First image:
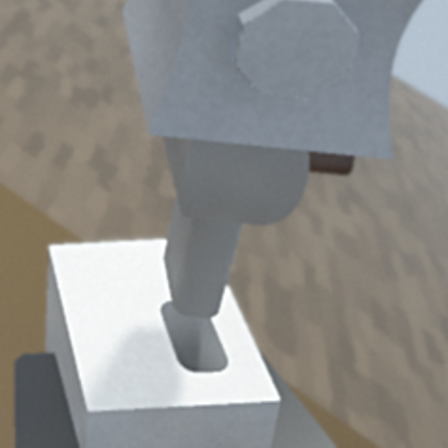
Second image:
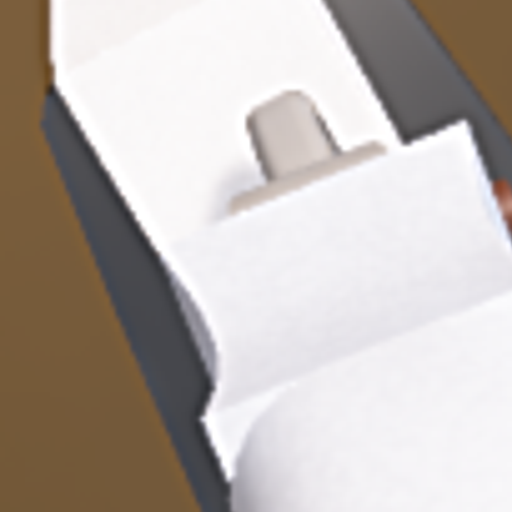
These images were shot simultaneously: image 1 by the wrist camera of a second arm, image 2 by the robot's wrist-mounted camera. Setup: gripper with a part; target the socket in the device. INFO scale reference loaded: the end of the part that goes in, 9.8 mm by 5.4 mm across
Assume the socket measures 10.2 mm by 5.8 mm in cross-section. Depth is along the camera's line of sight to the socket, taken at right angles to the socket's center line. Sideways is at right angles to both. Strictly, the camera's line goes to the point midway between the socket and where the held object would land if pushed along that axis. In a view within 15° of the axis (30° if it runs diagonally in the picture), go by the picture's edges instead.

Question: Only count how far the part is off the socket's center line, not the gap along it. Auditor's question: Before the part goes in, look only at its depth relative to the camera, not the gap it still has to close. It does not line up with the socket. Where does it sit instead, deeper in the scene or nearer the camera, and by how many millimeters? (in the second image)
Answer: Nearer the camera, 2.6 mm

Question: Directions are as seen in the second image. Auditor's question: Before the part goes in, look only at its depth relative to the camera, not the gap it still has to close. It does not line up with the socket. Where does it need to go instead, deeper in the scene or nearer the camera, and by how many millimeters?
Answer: Deeper in the scene, 2.6 mm

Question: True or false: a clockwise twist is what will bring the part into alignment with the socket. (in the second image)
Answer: False

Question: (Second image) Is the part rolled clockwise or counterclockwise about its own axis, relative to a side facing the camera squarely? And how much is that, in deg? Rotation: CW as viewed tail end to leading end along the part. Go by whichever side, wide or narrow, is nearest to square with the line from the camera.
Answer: 2° clockwise

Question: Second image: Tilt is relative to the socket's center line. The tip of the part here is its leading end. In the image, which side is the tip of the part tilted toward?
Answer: Left

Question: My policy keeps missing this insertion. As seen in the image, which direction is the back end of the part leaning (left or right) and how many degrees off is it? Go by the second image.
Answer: Right, 4 degrees

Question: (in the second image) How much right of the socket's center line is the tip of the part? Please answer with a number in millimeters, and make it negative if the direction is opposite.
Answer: -0.7
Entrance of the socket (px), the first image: [193, 334]
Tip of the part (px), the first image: [189, 285]
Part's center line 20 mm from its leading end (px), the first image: [222, 146]
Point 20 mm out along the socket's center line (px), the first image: [212, 199]
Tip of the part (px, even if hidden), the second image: [291, 151]
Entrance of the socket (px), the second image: [300, 150]
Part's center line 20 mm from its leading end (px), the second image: [344, 273]
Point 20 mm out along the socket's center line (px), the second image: [333, 277]
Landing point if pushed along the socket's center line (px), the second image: [284, 123]
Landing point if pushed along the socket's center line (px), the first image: [185, 316]
